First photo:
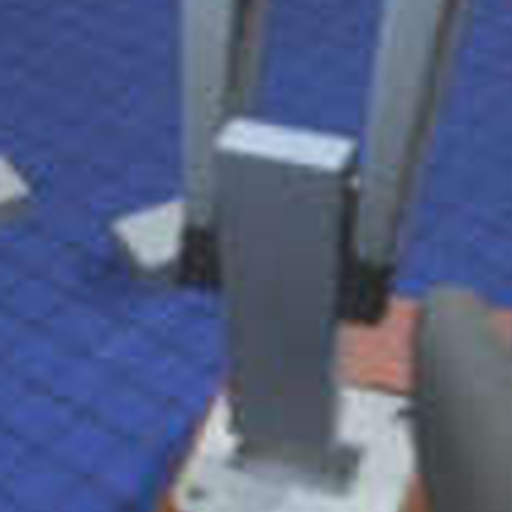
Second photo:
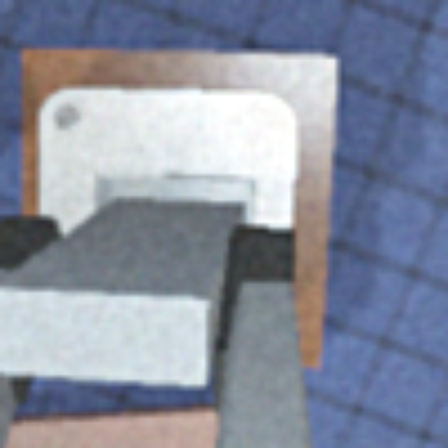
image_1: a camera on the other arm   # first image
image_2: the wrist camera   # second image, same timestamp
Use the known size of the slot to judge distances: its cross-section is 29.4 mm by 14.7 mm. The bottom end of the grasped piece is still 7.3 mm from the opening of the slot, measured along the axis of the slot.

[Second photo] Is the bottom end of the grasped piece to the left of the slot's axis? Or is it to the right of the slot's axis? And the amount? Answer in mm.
Right, 2.1 mm
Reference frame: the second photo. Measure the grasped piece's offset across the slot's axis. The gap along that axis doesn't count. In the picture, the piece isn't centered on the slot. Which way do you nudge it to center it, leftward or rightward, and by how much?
Leftward, 2.1 mm
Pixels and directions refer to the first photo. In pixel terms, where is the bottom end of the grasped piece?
[285, 431]
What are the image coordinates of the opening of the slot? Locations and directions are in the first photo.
[293, 455]
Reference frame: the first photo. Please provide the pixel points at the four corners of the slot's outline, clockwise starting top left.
[244, 419], [362, 448], [344, 493], [223, 463]
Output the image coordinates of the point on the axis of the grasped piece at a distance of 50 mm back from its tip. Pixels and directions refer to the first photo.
[284, 260]
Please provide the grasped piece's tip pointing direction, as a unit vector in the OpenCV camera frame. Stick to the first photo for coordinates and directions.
[-0.02, 0.77, 0.64]
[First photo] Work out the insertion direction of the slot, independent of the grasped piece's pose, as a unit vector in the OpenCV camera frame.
[-0.02, 0.77, 0.64]
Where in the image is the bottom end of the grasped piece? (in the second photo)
[180, 225]
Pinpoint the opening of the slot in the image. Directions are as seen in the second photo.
[174, 217]
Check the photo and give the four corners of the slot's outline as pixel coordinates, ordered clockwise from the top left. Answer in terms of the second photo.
[100, 177], [251, 182], [248, 257], [99, 250]
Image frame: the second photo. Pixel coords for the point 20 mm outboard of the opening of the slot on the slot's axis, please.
[159, 234]
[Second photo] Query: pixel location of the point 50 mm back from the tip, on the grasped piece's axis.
[137, 282]
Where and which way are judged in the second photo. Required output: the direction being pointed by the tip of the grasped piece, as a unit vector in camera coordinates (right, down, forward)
[0.07, -0.23, 0.97]
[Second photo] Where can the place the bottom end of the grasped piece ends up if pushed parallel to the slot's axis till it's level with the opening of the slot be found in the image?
[184, 219]
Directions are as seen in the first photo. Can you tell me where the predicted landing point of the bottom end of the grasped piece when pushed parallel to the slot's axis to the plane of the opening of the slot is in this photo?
[285, 452]
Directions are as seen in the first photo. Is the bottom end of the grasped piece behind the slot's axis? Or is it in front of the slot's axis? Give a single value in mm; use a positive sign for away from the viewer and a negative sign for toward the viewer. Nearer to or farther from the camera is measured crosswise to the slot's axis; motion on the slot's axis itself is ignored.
+1.0
